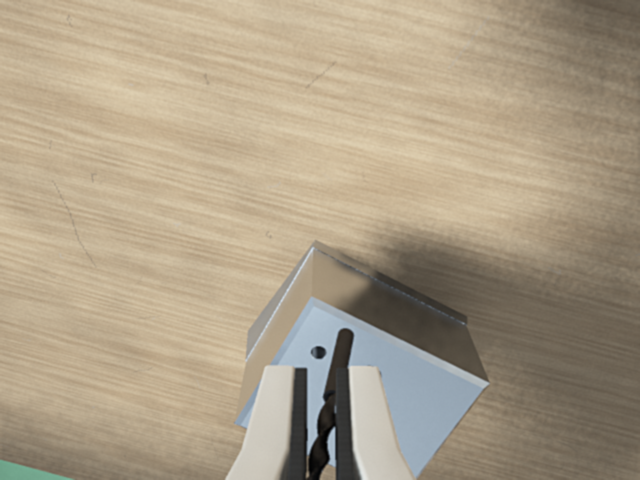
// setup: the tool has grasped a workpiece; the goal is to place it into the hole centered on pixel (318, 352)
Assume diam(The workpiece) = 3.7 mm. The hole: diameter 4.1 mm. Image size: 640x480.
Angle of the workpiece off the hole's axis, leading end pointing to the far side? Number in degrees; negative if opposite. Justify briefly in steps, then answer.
If it were straight, the workpiece would be seen about 31° from end-on
It's seen about 33° from end-on
Its tail end leans 33 - 31 = 2° to the far side, so its leading end points to the near side
So: -2

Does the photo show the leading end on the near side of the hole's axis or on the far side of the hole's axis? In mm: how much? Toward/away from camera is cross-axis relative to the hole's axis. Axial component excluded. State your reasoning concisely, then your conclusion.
Leading end at (346, 334), hole at (318, 352)
Gap along the axis ≈ 25.9 mm
Pushed straight in, it lands at (342, 281)
Its miss has a component of 70.6 px to the near side
Scale that way ≈ 3.37 px/mm
Offset = 70.6 / 3.37 = 20.9 mm
So: Near side, 20.9 mm

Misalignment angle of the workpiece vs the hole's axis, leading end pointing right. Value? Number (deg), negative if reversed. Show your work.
Leading end at (346, 334)
30 mm back along its center line: (326, 426)
If it were straight, that would be at (352, 422)
The difference has a component of 25.9 px left
At about 5.71 px/mm, that's 25.9 / 5.71 = 4.5 mm
Its tail end leans asin(4.5 / 30) = 9° that way, so its leading end points right
So: 9

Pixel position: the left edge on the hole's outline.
(311, 353)

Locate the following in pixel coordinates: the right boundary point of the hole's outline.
(326, 352)

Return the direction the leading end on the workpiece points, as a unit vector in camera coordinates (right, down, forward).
[0.15, -0.40, 0.90]

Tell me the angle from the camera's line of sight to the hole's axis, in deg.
32 deg
